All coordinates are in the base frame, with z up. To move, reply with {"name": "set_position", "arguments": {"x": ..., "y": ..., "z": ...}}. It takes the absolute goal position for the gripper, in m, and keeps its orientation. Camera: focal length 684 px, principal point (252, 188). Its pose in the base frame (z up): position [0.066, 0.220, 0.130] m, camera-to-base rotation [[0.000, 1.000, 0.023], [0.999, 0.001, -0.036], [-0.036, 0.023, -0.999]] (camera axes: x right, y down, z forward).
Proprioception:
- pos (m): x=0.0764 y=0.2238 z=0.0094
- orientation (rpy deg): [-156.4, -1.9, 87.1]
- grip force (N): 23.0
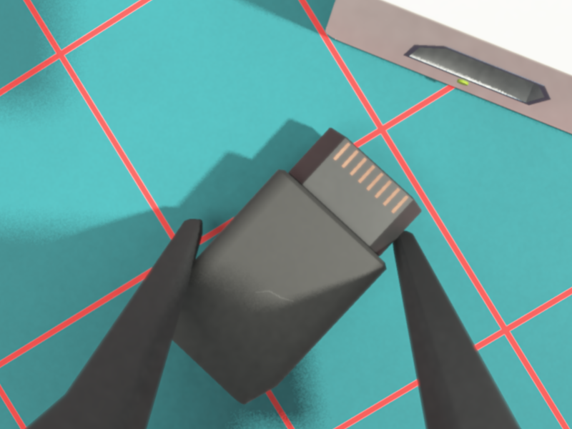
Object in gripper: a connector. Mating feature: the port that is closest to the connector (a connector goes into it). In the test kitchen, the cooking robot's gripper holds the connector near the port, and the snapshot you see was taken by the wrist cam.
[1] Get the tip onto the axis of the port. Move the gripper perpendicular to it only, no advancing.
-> {"name": "set_position", "arguments": {"x": 0.0798, "y": 0.2321, "z": 0.0148}}
